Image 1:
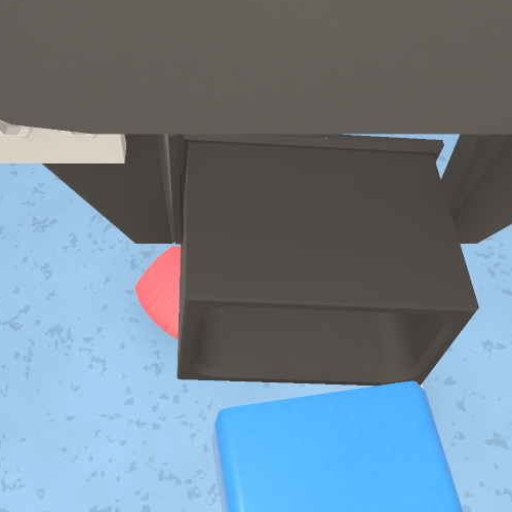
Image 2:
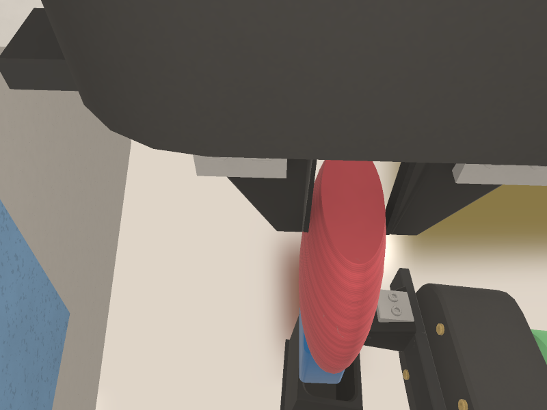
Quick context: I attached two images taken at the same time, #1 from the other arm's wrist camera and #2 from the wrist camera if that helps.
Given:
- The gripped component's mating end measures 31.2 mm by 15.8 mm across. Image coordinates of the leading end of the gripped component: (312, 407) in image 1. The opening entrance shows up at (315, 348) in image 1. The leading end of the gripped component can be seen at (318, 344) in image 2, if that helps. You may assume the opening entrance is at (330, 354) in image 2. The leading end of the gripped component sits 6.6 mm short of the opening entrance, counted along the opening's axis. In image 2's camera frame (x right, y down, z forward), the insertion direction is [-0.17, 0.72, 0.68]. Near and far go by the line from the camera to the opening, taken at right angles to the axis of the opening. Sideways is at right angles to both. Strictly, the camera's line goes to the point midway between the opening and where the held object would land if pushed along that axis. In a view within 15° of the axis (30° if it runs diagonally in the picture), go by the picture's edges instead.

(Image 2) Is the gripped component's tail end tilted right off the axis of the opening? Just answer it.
no
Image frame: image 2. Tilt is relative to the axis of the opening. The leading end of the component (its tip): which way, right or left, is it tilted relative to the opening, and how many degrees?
Right, 4°
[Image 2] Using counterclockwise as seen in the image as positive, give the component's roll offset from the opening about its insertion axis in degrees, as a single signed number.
4
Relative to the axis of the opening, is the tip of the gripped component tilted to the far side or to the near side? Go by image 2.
far side
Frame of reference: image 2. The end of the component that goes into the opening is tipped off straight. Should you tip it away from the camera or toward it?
toward
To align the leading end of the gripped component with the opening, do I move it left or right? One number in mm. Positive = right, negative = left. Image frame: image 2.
5.8
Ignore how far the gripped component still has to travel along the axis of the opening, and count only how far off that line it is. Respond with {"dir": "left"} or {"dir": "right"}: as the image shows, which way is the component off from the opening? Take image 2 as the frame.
{"dir": "left"}
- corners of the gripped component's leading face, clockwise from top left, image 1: (218, 408), (420, 379), (393, 405), (214, 432)
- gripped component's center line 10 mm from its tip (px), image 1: (328, 476)
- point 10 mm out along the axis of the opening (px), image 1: (323, 412)
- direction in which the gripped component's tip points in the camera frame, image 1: [-0.15, -0.85, 0.50]
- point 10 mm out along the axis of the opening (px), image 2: (336, 342)
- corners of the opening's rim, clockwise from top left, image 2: (307, 313), (352, 321), (356, 401), (304, 393)
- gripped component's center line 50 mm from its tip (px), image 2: (332, 283)
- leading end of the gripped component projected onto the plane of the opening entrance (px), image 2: (315, 352)
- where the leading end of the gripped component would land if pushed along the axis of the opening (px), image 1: (308, 367)
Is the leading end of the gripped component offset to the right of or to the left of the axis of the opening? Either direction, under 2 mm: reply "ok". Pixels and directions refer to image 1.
ok
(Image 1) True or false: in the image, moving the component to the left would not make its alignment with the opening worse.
False
